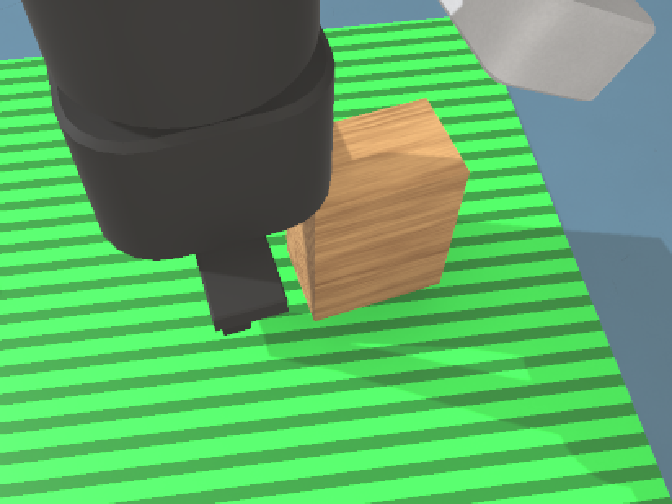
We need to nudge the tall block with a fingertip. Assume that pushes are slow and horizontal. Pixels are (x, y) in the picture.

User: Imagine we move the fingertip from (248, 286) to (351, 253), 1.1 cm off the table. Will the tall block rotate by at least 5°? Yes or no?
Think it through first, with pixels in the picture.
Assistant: In the picture, it goes mostly right.
The center of mass is at (367, 215). Projected to the push's height, it's at (363, 249).
The push's line passes through the center of mass.
Pushing right, through the center of mass, slides it with almost no turn.
Answer: No
